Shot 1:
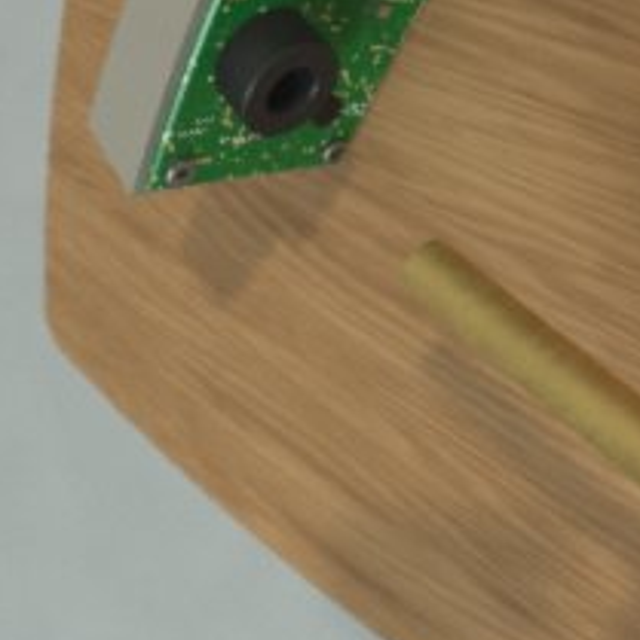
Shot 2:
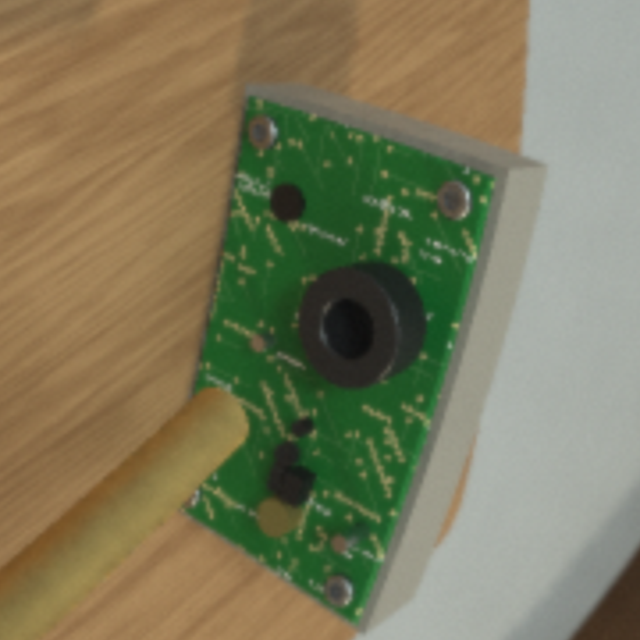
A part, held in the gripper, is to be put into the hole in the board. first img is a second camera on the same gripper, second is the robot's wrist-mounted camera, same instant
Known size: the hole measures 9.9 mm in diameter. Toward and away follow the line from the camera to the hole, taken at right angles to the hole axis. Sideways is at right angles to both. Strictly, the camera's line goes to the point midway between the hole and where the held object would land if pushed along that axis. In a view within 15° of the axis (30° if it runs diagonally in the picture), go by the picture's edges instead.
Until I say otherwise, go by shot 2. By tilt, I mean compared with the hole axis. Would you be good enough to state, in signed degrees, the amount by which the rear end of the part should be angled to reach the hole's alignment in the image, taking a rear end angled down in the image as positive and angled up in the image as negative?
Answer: -16.5°

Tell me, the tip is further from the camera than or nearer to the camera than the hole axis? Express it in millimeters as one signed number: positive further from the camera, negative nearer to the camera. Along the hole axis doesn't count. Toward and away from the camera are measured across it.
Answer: -3.3

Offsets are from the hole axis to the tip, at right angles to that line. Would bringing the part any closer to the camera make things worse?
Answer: Yes

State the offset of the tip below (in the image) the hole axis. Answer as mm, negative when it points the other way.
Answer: +6.1
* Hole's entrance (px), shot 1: (292, 92)
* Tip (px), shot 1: (427, 266)
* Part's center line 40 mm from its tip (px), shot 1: (622, 425)
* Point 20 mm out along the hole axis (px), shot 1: (354, 165)
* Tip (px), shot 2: (219, 417)
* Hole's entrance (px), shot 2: (346, 329)
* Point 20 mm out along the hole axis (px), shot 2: (285, 349)
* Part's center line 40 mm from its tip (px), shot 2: (37, 588)
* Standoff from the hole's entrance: 45.4 mm
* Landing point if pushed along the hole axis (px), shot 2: (373, 359)
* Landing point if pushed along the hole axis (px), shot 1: (269, 80)

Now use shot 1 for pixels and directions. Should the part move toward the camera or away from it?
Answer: away

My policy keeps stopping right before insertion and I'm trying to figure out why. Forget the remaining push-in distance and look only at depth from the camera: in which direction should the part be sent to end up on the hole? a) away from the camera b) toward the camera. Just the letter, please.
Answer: a
